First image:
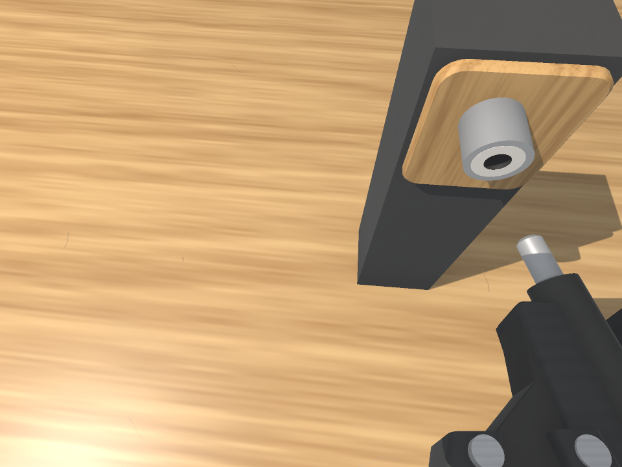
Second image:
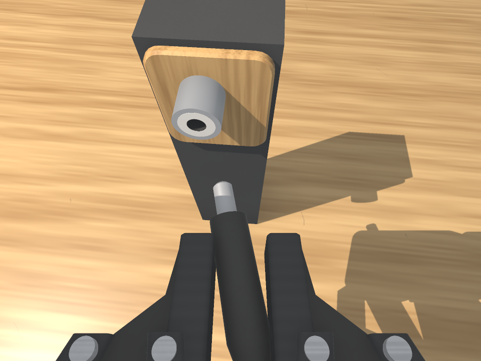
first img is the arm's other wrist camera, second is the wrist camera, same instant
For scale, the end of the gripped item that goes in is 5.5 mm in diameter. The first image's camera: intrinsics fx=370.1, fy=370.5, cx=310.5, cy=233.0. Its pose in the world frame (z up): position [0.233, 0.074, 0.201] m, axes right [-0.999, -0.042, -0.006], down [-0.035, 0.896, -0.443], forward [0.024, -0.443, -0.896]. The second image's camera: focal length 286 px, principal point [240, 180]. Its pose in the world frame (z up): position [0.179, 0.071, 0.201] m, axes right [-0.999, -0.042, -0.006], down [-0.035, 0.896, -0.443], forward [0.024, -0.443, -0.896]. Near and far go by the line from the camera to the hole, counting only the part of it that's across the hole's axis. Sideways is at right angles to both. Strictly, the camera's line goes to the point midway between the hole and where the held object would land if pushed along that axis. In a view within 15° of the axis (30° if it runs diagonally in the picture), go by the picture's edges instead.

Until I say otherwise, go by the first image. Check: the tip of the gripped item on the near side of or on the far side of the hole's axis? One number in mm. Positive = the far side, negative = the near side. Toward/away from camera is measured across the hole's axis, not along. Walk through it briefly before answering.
The first image: tip at [527, 238], hole at [497, 162]
The second image: tip at [222, 184], hole at [196, 125]
Let g be the gap along the axis, d the offset away from the first image's camera, and s the offset to the right in the first image
s ≈ 3.1 mm
In the first image it looks 18.2 mm out along the axis: 0.82 g + 0.58 d - 0.01 s = 18.2
In the second image it looks 10.3 mm across the axis (right is positive): 0.7 d + 0.71 s = 10.3
Solving: g = 14.0 mm, d = 11.6 mm
=> 11.6
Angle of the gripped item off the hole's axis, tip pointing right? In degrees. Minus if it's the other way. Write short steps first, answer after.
Tip at [527, 238]
30 mm back along its center line: [603, 378]
If it were straight, that would be at [554, 381]
The difference has a component of 51.0 px right
At about 6.49 px/mm, that's 51.0 / 6.49 = 7.9 mm
Its rear end leans asin(7.9 / 30) = 15° that way, so its tip points left
=> -15
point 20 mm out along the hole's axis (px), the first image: [511, 243]
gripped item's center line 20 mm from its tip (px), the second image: [233, 251]
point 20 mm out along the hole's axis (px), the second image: [184, 188]
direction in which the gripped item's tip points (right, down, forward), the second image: [-0.18, -0.85, 0.50]
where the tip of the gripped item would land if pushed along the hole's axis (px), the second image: [227, 144]
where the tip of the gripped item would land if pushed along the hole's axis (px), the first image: [517, 186]
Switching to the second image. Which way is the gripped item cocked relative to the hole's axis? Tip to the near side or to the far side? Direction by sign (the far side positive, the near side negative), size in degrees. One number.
7
